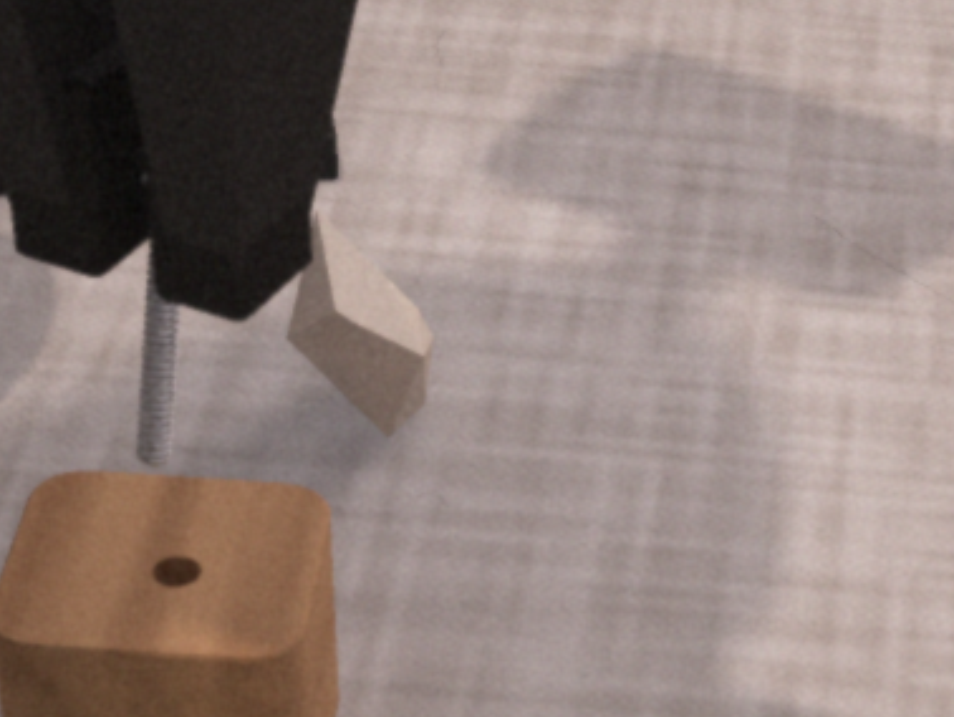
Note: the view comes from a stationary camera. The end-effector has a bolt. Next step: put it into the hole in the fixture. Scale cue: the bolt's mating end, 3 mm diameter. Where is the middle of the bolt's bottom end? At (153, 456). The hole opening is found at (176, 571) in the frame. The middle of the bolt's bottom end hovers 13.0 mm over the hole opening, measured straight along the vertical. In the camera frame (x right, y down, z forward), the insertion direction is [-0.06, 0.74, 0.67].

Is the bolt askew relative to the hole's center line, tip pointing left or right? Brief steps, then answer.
Tip at (153, 456)
10 mm back along its center line: (159, 354)
If it were straight, that would be at (143, 357)
The difference has a component of 16.6 px right
At about 12.47 px/mm, that's 16.6 / 12.47 = 1.3 mm
Its top leans asin(1.3 / 10) = 7° that way, so its tip points left
Answer: left
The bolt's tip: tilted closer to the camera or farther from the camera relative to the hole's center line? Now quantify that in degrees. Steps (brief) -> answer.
Tip at (153, 456)
10 mm back along its center line: (159, 354)
If it were straight, that would be at (143, 357)
The difference has a component of 2.7 px farther from the camera
At about 6.95 px/mm, that's 2.7 / 6.95 = 0.4 mm
Its top leans asin(0.4 / 10) = 2° that way, so its tip points closer to the camera
Answer: closer, 2°
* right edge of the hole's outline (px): (201, 569)
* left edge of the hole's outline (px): (151, 573)
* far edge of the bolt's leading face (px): (152, 447)
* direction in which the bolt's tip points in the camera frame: [-0.18, 0.77, 0.61]
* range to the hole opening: 26.0 cm
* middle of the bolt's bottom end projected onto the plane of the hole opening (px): (165, 577)
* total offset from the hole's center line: 1.3 mm
